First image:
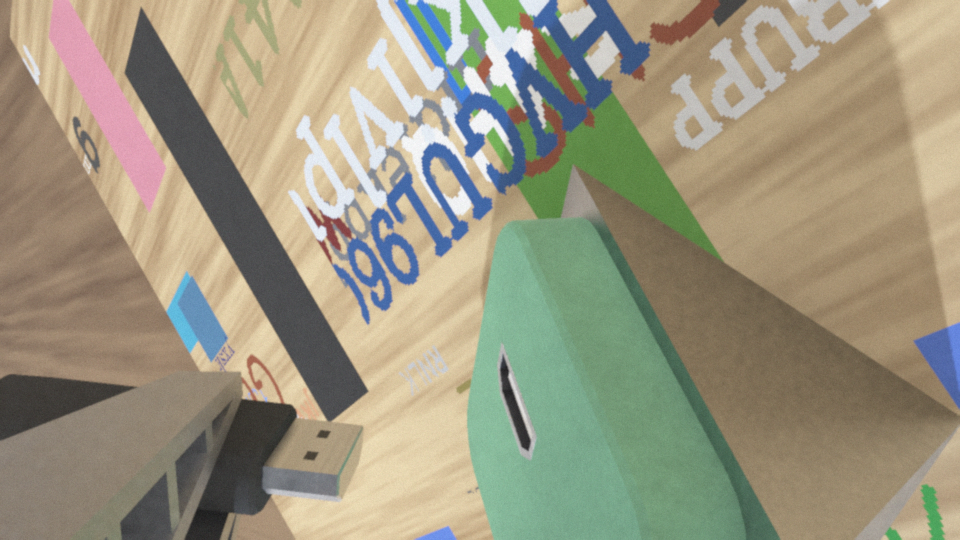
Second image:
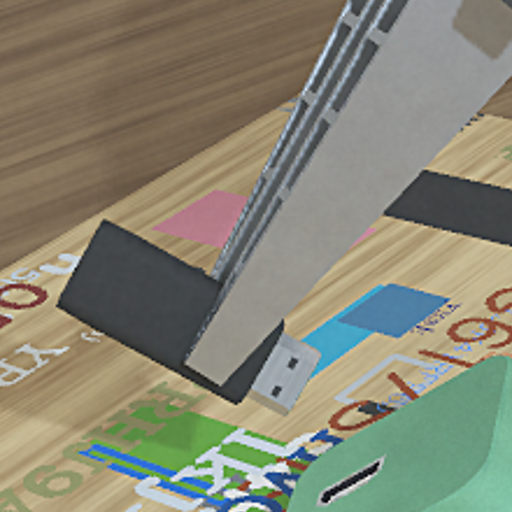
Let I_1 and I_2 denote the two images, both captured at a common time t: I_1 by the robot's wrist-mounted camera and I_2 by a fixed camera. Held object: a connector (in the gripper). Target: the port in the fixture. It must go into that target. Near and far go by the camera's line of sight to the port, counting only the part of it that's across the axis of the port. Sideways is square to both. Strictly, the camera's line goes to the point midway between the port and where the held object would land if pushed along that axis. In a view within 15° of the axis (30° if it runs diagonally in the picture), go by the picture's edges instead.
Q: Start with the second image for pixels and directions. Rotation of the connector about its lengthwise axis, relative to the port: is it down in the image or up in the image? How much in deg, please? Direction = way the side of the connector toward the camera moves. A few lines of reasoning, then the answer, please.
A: Across its tip, its midline runs from (284, 416) to (321, 354)
Matched to the port, that would run from (285, 409) to (321, 360)
So it's rolled about 26° up in the image
Answer: up, 26°
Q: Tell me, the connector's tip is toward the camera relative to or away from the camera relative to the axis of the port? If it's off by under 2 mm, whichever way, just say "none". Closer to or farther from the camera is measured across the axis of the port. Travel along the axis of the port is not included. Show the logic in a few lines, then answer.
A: The second image: tip at (303, 385), port at (349, 484)
The first image: tip at (351, 466), port at (514, 405)
Let g be the gap along the axis, d the offset away from the second image's camera, and s the offset to the right in the second image
s ≈ 6.0 mm
In the second image it looks 19.7 mm out along the axis: 0.93 g + 0.36 d = 19.7
In the first image it looks 5.2 mm across the axis (down is positive): -0.94 d + 0.34 s = 5.2
Solving: g = 22.5 mm, d = -3.4 mm
Answer: toward
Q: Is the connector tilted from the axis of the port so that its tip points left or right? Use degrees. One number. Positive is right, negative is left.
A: 20
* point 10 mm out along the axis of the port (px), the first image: (440, 412)
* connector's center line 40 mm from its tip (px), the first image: (29, 428)
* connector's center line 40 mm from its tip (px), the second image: (111, 279)
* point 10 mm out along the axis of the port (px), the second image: (317, 448)
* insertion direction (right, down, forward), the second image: [0.57, 0.67, 0.48]
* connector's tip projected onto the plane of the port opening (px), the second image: (376, 468)
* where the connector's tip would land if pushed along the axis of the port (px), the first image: (529, 445)
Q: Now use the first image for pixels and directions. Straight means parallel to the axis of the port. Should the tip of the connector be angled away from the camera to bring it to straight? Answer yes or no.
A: yes
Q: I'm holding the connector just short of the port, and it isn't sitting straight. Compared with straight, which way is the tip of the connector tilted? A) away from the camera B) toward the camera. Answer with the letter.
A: B
